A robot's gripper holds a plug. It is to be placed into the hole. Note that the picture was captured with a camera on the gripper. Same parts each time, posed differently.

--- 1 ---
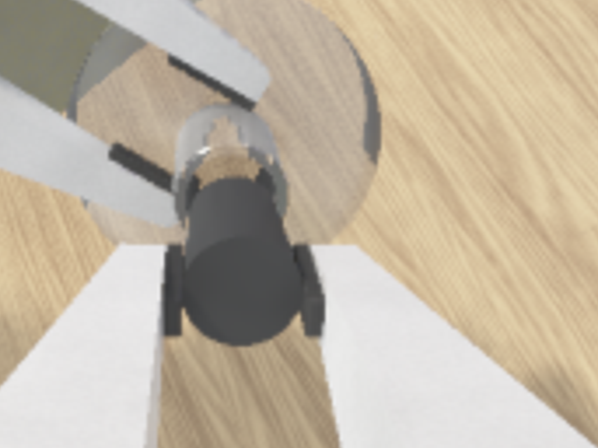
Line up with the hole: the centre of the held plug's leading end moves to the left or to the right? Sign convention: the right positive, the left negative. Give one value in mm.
0.0

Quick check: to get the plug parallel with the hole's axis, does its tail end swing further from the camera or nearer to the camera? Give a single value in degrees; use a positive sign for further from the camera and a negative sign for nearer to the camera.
0

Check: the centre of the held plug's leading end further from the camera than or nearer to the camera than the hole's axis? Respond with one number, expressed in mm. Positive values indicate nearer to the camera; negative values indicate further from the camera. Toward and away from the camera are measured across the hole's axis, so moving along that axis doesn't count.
0.0
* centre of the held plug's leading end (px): (233, 217)

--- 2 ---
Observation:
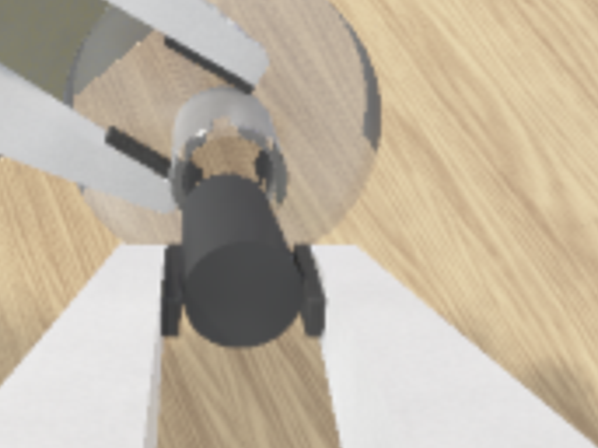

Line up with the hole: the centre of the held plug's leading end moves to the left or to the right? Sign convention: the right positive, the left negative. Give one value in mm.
1.0

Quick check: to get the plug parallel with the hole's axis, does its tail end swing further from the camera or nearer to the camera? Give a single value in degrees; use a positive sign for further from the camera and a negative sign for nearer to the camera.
-3

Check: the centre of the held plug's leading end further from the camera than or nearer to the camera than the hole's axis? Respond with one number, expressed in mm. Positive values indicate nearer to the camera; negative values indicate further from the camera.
-3.1
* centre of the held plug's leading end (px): (226, 214)

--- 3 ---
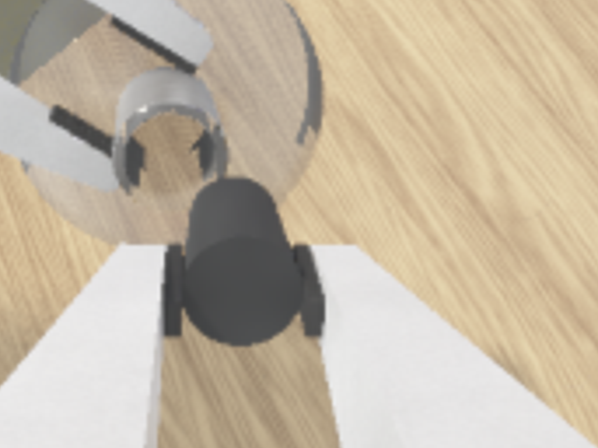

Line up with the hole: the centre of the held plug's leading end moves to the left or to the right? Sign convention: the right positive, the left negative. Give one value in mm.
-8.8

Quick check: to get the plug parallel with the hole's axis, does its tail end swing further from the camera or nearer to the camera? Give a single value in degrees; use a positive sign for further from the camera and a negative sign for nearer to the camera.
1

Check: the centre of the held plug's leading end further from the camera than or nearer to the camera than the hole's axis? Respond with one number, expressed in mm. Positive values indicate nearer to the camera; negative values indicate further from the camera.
-8.5
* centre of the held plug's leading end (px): (233, 217)

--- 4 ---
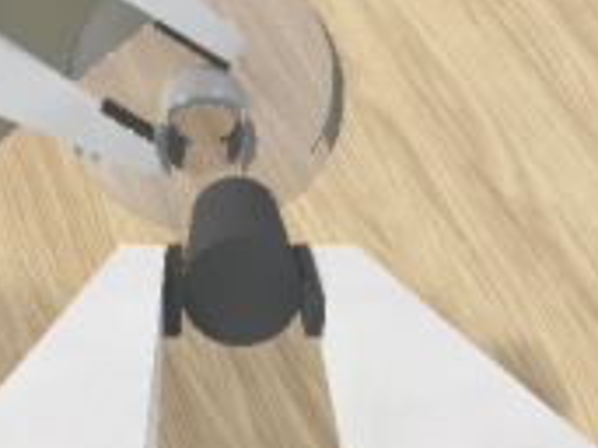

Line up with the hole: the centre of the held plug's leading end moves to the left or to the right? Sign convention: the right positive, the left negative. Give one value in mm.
-4.2

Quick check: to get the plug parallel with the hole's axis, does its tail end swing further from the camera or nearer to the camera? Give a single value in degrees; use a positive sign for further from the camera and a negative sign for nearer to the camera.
0

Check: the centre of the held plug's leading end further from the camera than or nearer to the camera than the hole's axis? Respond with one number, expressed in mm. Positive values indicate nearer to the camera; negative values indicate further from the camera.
-3.4
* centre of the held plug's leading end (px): (235, 217)

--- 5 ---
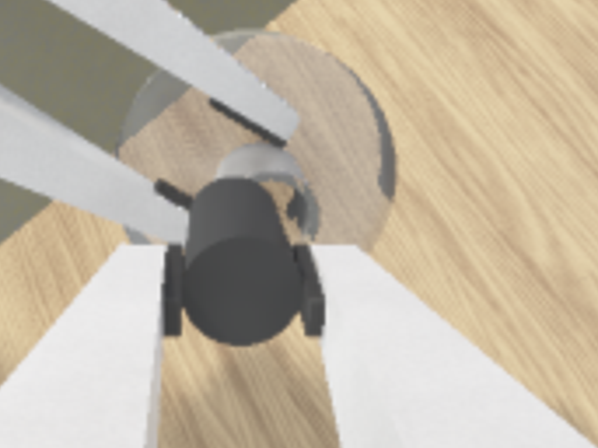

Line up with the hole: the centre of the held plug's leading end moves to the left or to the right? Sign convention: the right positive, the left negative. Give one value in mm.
8.7

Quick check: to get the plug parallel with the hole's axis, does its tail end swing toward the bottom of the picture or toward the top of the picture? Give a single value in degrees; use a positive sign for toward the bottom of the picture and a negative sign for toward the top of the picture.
-5

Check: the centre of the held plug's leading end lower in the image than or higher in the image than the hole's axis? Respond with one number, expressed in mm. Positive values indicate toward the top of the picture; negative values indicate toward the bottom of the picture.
8.6
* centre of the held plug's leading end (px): (233, 217)

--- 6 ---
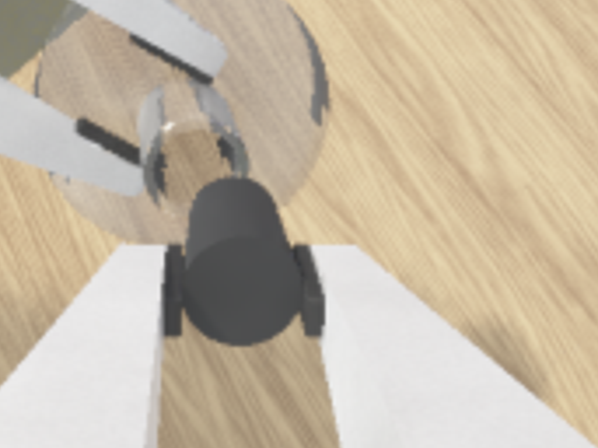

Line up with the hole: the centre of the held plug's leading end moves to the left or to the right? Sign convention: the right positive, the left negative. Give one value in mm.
-4.1

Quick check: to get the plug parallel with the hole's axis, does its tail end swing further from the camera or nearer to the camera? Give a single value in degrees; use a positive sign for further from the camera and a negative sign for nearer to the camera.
4

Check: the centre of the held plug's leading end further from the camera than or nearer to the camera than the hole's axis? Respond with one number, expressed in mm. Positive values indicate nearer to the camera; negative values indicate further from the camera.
-1.3
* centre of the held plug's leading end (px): (233, 217)

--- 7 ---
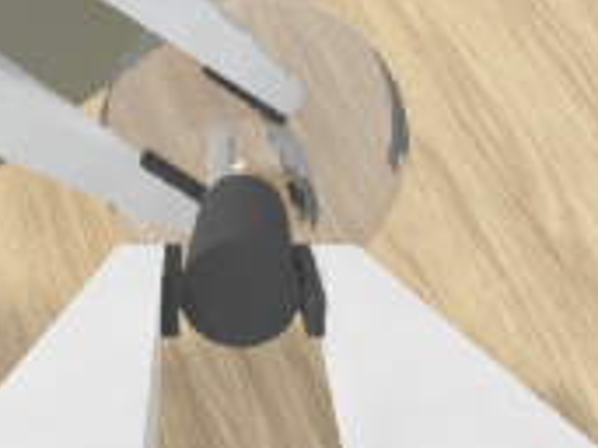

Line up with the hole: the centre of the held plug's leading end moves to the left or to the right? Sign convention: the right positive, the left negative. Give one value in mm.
3.5

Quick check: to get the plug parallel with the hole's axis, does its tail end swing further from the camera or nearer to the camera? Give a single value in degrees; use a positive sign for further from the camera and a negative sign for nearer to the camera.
-1

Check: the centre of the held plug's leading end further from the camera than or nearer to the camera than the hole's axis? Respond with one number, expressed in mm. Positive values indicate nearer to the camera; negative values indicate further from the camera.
4.4
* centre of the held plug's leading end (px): (242, 215)

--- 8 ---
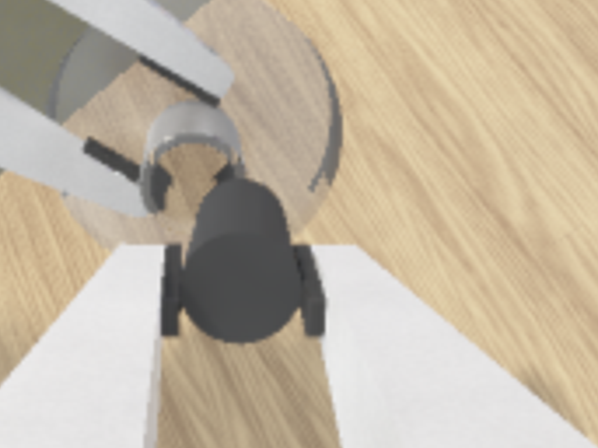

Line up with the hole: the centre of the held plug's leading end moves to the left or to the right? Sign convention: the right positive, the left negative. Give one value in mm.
-7.9

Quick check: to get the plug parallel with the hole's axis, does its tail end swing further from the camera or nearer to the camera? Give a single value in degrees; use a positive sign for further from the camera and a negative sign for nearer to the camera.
0

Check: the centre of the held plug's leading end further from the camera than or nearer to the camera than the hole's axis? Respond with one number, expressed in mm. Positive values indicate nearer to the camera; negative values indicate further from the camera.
-0.7
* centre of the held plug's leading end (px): (241, 220)
